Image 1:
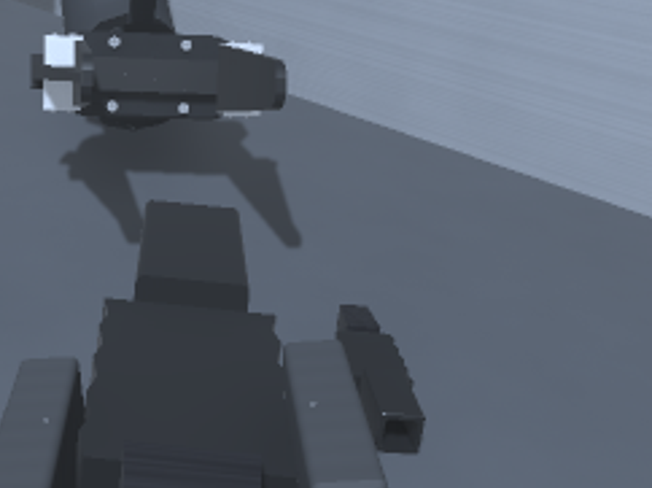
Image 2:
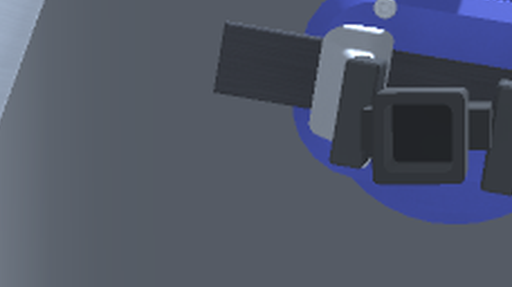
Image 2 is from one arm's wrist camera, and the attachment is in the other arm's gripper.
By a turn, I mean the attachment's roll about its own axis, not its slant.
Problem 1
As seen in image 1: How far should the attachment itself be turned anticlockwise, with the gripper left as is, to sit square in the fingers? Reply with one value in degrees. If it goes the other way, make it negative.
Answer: 10.4
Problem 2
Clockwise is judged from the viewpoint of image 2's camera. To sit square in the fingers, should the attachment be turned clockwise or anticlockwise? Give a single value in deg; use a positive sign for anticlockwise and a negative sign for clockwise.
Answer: -10.4
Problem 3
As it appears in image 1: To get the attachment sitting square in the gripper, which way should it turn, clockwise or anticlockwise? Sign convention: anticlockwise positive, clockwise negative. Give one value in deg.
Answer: 10.4
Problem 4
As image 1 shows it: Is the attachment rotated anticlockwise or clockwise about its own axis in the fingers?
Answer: Clockwise
